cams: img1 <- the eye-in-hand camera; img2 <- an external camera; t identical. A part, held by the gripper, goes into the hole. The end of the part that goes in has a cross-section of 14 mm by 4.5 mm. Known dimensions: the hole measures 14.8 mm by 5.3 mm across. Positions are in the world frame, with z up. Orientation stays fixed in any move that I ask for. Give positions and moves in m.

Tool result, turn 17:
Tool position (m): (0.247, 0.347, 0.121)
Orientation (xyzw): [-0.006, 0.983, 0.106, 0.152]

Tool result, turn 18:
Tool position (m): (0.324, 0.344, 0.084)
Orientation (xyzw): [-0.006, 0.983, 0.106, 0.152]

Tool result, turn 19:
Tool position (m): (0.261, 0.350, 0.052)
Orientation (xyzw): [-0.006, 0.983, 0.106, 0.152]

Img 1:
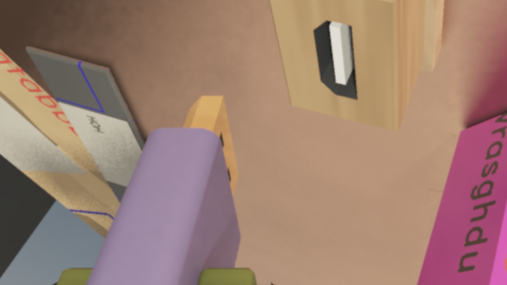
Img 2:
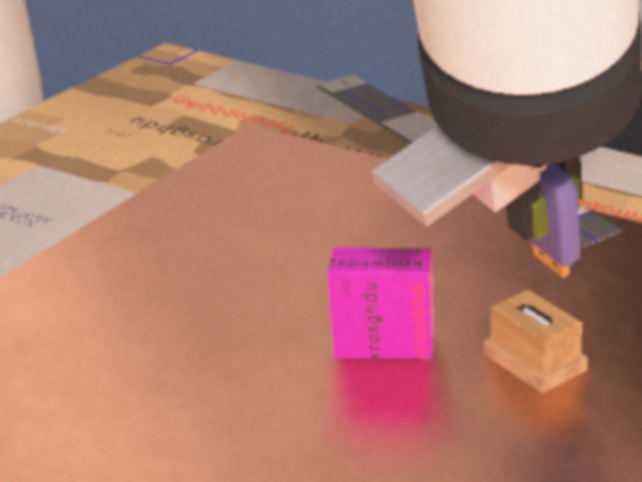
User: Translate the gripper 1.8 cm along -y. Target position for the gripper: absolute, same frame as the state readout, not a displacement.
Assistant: (0.261, 0.332, 0.052)
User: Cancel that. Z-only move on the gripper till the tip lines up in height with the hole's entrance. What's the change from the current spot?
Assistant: (0.000, 0.000, -0.012)
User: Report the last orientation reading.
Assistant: [-0.006, 0.983, 0.106, 0.152]
